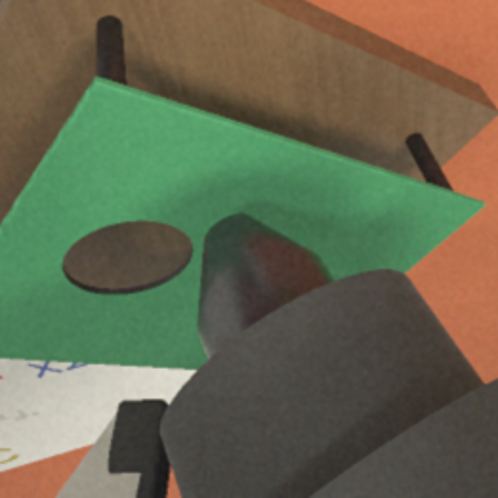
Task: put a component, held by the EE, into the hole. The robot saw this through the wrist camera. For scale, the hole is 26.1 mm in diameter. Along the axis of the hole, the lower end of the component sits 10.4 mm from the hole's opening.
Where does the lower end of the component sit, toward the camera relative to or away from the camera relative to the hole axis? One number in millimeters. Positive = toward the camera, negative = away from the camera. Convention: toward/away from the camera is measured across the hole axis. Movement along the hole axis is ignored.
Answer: +19.5
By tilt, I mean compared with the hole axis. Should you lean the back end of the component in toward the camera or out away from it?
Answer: toward
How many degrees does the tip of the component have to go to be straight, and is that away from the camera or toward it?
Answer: 2°, away from the camera
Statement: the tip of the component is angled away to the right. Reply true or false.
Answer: false
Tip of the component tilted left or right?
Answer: Left
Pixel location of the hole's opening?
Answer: (129, 260)
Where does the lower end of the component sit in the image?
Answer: (228, 231)
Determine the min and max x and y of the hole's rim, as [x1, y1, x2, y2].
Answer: [62, 220, 192, 295]
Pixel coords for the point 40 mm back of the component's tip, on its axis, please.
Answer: (351, 471)
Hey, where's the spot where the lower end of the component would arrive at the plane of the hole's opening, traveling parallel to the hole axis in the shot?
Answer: (218, 184)
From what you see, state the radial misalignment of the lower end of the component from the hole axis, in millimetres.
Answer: 27.2 mm
